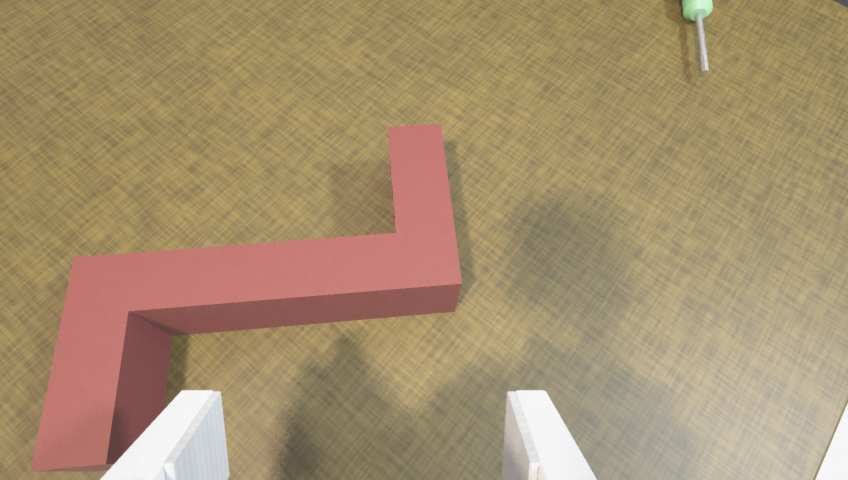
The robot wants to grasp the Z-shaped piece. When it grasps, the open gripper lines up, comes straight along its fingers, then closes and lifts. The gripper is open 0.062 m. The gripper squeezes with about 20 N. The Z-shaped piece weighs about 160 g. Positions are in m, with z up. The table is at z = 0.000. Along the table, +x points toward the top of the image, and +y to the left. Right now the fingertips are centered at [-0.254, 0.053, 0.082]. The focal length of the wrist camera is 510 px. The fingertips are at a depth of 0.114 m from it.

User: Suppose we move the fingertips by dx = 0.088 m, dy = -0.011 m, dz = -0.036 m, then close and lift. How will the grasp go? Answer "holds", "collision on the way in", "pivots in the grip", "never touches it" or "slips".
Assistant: never touches it

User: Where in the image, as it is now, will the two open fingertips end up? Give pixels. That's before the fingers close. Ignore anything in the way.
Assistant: [330, 179] and [502, 181]

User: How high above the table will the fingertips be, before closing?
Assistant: 0.045 m

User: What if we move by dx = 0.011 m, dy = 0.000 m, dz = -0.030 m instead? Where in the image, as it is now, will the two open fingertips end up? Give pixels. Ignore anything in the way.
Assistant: [266, 398] and [484, 398]

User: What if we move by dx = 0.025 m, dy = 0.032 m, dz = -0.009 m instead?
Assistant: [128, 331] and [370, 332]

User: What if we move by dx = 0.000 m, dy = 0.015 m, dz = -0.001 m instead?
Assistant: [158, 433] and [436, 433]

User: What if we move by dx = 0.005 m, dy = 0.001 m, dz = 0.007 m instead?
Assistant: [213, 405] and [501, 405]

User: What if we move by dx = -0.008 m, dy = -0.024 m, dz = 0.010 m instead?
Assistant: [325, 475] and [634, 474]

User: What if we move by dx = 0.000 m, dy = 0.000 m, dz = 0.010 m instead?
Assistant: [210, 430] and [511, 430]

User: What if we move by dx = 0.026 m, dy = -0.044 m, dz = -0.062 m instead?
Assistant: [419, 368] and [591, 368]
